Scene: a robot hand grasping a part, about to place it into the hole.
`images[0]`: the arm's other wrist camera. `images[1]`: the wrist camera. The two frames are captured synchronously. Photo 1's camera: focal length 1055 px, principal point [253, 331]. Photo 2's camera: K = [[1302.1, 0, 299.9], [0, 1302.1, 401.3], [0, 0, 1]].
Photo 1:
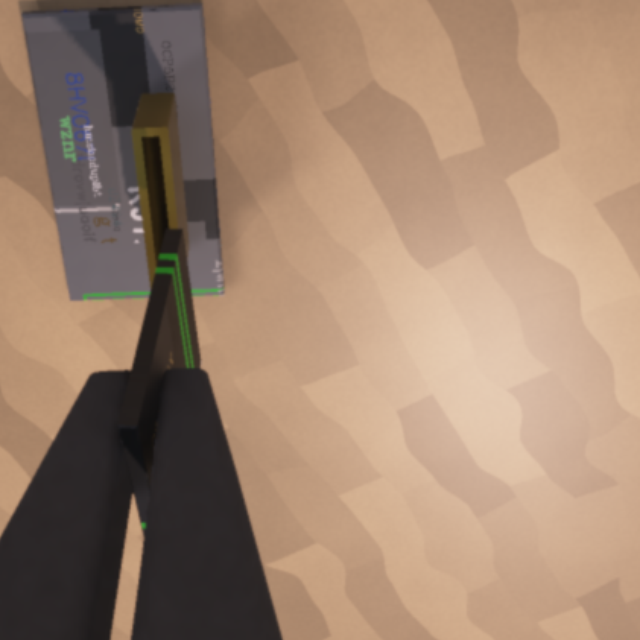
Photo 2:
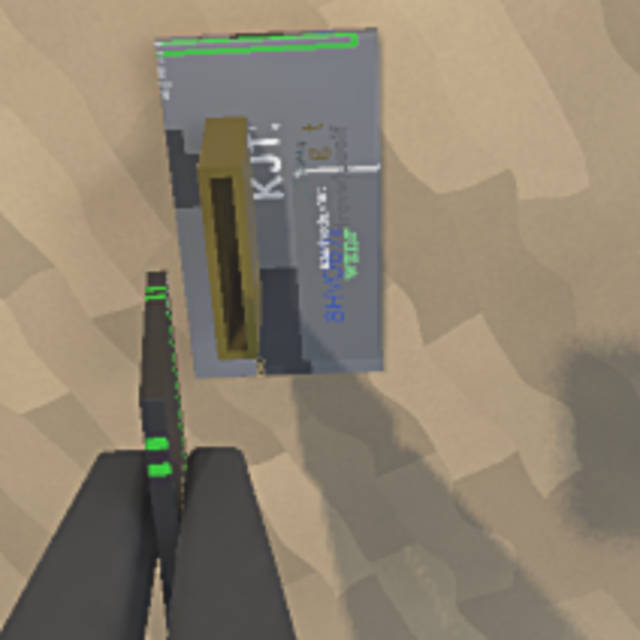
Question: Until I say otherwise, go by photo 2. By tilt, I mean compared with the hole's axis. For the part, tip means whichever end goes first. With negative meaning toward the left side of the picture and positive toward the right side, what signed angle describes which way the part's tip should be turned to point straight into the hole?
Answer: +3°

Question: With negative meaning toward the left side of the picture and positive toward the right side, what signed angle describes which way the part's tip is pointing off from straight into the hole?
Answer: -3°

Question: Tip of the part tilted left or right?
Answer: Left

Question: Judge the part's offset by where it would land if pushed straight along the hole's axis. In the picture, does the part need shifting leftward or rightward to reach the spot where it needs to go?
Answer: It needs shifting rightward.

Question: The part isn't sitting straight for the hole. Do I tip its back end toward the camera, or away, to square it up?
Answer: Away

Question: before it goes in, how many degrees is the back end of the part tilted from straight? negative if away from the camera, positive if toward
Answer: +13°
